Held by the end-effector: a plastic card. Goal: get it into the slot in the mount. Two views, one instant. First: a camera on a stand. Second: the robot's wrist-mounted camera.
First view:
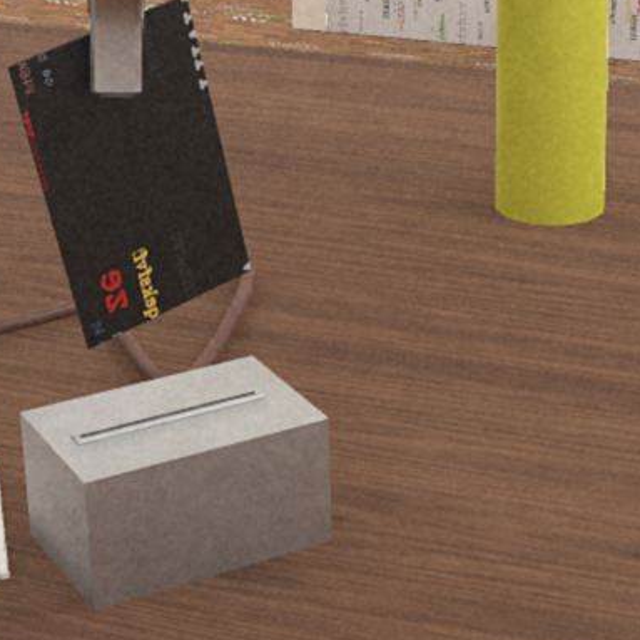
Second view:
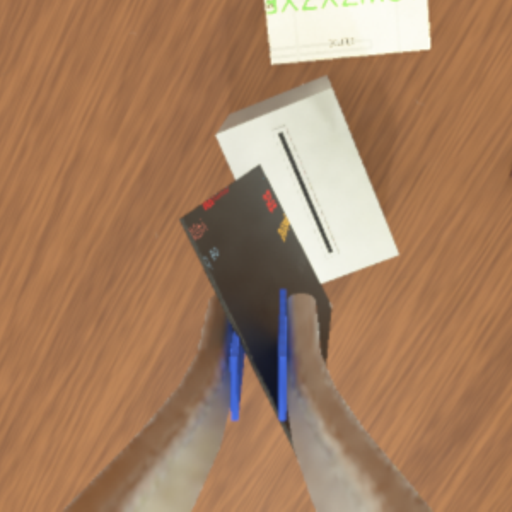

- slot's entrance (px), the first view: [169, 414]
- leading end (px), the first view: [171, 309]
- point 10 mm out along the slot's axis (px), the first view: [167, 383]
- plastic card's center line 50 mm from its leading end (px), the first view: [130, 151]
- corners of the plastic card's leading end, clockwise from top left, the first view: [91, 347], [245, 271], [247, 272], [93, 348]
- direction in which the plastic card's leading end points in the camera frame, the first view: [0.17, 0.86, 0.47]
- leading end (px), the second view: [294, 234]
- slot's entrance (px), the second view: [306, 193]
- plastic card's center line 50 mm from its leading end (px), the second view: [273, 283]
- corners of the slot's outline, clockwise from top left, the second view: [277, 133], [282, 131], [333, 251], [328, 253]
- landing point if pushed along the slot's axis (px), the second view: [295, 198]
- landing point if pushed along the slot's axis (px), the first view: [177, 420]
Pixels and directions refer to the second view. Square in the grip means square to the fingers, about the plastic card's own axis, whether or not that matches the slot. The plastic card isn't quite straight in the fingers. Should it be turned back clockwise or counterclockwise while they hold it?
It should be turned back clockwise, 28 degrees.
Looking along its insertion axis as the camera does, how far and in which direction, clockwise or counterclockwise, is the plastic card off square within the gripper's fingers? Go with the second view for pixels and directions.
It's 28° counterclockwise off square in the fingers.
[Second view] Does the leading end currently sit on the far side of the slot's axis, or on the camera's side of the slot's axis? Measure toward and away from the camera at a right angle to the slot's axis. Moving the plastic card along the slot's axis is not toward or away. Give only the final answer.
far side
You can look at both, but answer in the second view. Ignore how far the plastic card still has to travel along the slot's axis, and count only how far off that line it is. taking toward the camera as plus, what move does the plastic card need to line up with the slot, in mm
+2.1 mm
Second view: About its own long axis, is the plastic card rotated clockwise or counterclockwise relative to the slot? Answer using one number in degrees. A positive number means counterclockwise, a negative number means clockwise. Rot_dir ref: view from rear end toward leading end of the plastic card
6
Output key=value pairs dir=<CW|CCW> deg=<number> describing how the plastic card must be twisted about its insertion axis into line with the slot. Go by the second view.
dir=CW deg=6
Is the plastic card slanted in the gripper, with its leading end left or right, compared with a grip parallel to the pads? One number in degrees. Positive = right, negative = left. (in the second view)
7
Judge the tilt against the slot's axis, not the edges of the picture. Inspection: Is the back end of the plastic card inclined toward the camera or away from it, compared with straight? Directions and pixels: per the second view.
The back end is inclined 10° toward the camera.
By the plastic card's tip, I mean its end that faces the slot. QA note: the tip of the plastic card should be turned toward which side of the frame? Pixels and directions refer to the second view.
Left
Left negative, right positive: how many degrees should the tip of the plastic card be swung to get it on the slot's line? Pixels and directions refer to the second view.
-5°
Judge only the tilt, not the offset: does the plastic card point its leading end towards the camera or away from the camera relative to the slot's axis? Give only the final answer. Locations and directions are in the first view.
away
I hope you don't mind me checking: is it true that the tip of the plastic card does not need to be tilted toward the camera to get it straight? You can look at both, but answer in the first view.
No
